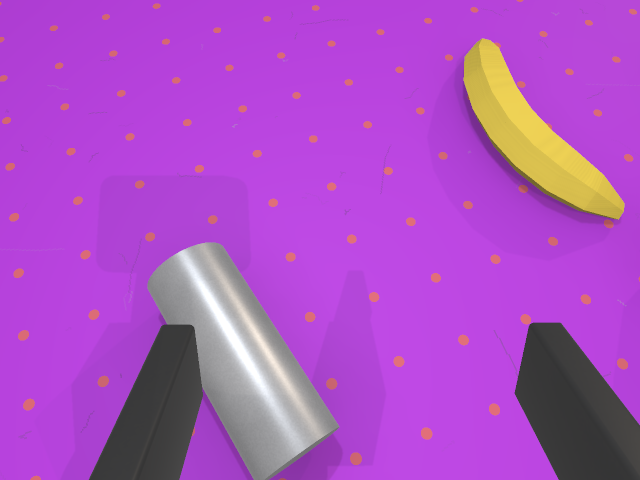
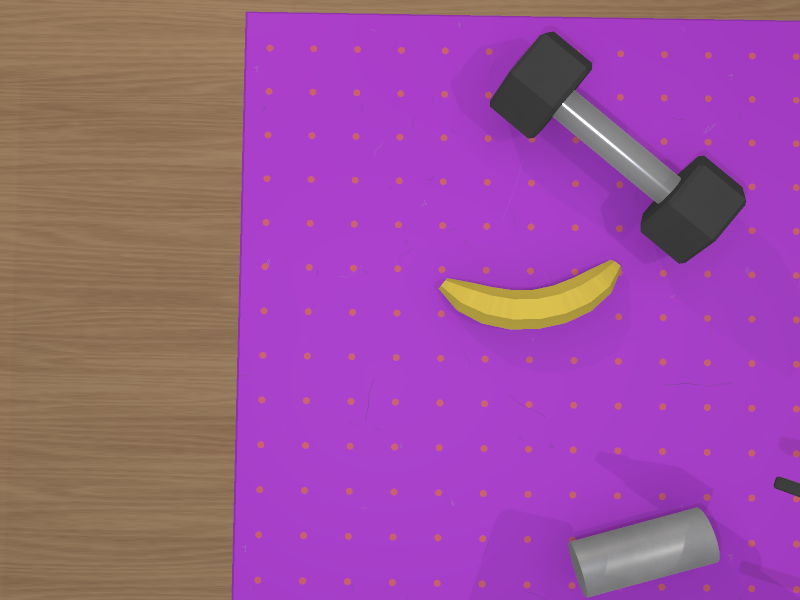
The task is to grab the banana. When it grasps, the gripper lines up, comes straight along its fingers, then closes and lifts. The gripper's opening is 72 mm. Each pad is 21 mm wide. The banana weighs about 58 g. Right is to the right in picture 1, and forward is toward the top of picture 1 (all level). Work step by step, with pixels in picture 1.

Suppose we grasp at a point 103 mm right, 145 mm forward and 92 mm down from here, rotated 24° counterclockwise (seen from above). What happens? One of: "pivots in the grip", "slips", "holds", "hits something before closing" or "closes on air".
Open fingertips: [476, 133] and [594, 88]
Their height above the table: 37 mm
Way in: clear.
Between the pads: nothing. They close 5 mm to the side of it.
Answer: closes on air
